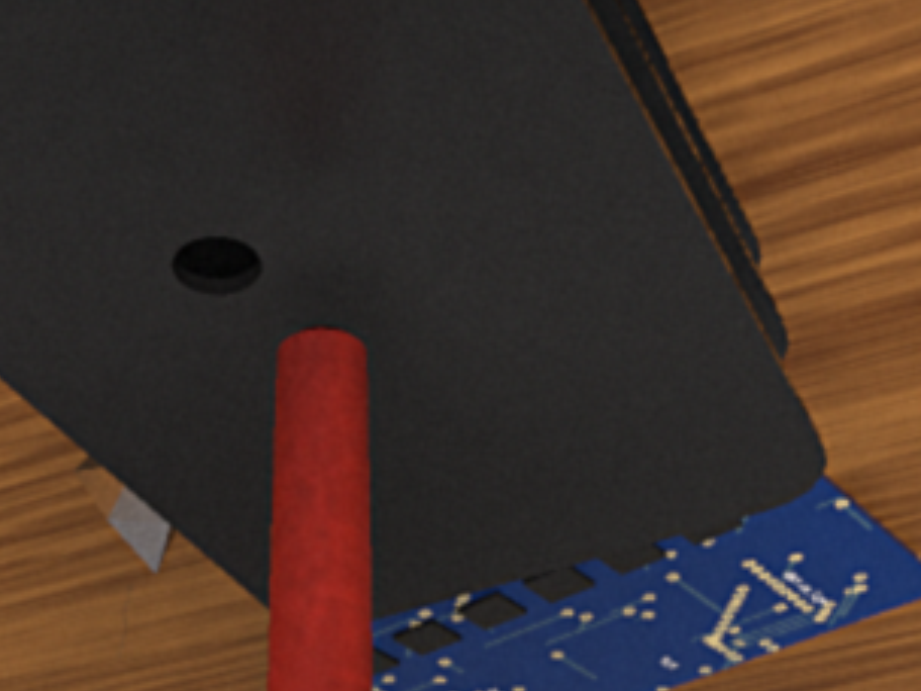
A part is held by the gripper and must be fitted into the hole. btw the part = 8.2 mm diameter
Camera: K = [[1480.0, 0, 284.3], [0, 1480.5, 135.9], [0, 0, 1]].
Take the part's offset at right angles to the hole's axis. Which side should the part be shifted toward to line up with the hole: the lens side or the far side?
the far side
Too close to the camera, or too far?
Too close.
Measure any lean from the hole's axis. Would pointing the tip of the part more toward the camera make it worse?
Yes
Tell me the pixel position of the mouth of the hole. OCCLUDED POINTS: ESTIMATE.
[216, 266]
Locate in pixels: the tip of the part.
[322, 342]
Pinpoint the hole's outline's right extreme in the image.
[262, 266]
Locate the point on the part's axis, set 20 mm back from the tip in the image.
[320, 545]
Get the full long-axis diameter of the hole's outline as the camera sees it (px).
90
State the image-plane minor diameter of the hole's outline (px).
59
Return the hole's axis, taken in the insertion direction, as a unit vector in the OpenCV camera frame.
[-0.01, -0.70, 0.72]
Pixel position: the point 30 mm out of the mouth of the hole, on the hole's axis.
[208, 538]
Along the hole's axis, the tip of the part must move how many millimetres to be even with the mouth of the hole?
11.6 mm
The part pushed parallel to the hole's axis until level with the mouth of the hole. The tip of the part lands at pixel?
[318, 247]
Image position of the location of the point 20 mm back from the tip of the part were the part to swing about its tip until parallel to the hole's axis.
[329, 537]
